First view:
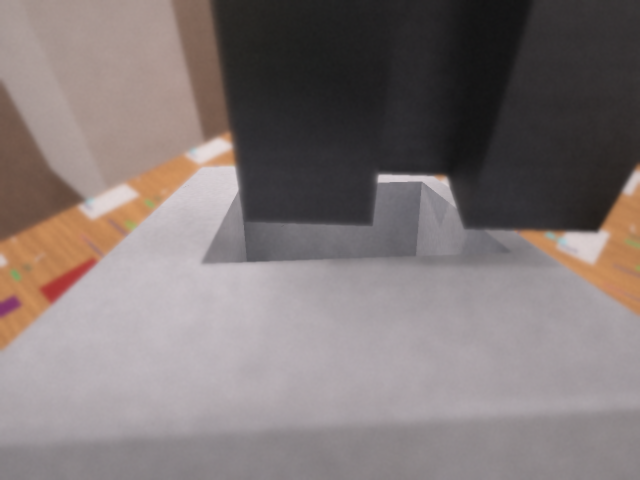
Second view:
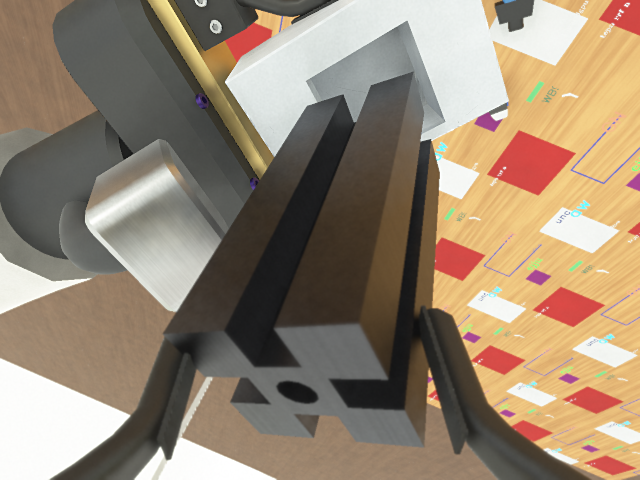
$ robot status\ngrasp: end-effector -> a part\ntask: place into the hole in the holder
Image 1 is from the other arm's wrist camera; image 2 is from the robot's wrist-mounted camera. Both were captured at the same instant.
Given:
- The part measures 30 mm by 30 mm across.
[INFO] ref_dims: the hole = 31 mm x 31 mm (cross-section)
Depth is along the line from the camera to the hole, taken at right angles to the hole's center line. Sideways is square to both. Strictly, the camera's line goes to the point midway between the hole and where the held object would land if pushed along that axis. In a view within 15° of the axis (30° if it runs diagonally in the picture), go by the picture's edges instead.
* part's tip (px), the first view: [400, 144]
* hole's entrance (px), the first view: [342, 211]
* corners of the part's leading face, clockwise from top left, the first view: [284, 92], [497, 96], [598, 233], [244, 221]
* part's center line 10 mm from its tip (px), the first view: [414, 50]
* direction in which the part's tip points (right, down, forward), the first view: [0.00, 0.76, 0.65]
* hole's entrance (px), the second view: [378, 102]
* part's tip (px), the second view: [374, 139]
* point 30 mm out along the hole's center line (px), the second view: [400, 137]
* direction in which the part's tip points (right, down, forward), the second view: [0.24, -0.66, 0.71]
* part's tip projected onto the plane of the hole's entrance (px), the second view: [369, 128]
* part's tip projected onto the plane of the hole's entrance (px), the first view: [395, 223]
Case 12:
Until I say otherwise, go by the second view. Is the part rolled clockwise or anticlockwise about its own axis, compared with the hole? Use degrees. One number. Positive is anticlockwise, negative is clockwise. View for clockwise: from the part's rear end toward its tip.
-6
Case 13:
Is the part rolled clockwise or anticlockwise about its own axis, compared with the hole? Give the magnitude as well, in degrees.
6° clockwise
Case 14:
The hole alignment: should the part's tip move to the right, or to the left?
right
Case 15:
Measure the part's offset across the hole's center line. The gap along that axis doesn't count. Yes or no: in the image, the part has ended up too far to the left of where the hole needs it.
Yes
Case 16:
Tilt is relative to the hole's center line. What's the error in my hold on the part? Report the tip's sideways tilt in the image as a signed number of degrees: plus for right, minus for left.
19°
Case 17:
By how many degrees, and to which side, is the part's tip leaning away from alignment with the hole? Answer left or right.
19 degrees, right
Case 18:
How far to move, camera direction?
5.7 mm toward the camera.
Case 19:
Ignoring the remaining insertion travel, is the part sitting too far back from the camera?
Yes.
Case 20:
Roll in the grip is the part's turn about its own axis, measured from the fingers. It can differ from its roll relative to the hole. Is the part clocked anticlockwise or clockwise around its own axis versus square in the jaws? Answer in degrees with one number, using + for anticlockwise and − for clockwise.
24
